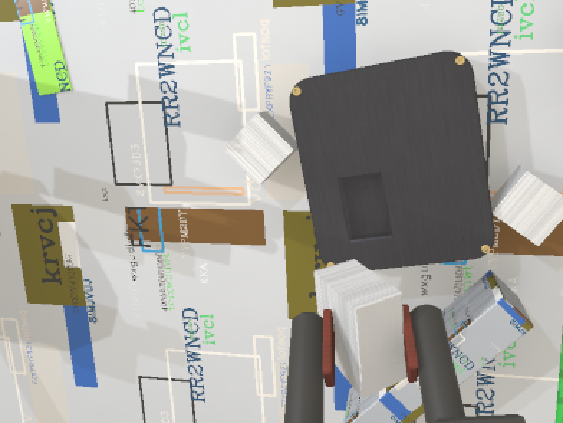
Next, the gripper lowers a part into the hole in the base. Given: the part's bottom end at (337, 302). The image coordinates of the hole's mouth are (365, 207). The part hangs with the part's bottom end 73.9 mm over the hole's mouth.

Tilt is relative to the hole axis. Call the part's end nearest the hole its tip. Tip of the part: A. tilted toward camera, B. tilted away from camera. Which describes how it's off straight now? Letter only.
B

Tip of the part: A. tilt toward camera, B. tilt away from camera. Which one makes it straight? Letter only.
A

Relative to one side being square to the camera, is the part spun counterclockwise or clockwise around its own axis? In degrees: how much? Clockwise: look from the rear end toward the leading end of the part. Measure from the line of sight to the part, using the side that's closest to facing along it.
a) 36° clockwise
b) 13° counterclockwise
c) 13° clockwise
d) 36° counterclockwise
a

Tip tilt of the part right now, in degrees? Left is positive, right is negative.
+33°

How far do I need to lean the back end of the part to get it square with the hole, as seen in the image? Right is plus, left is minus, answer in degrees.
-33°

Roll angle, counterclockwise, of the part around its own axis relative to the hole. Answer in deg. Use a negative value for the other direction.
-5

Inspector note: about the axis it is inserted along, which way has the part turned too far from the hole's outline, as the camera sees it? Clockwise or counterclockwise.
clockwise

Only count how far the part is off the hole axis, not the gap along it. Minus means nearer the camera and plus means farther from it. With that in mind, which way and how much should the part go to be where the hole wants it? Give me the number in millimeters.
-10 mm

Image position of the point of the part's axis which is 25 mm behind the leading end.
(377, 340)

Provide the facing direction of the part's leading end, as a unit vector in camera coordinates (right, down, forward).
[-0.45, -0.11, 0.89]

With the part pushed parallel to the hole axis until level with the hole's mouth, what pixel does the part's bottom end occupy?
(360, 226)
